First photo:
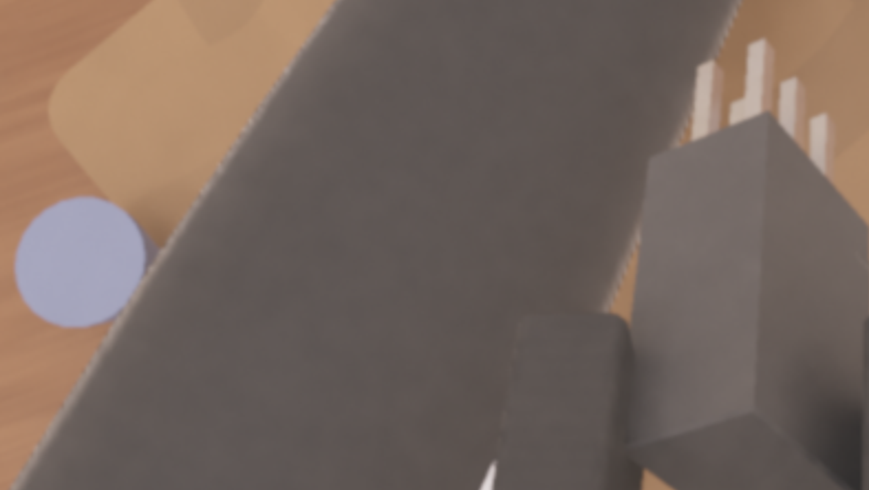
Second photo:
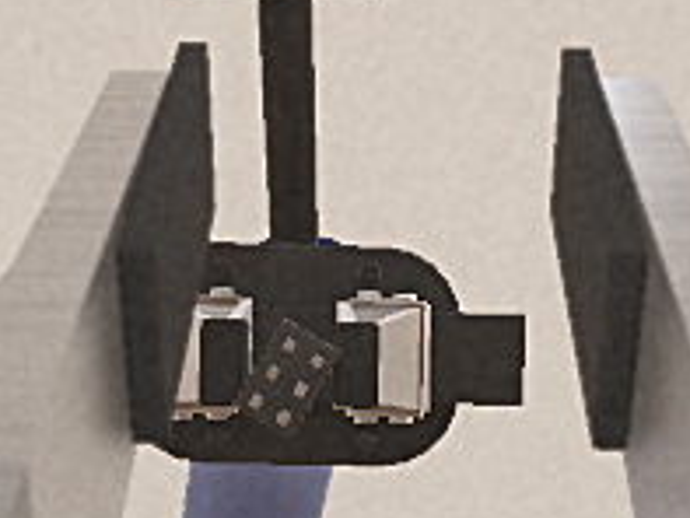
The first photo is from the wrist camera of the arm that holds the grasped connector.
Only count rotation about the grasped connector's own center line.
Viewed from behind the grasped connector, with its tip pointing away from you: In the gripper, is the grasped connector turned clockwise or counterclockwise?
counterclockwise
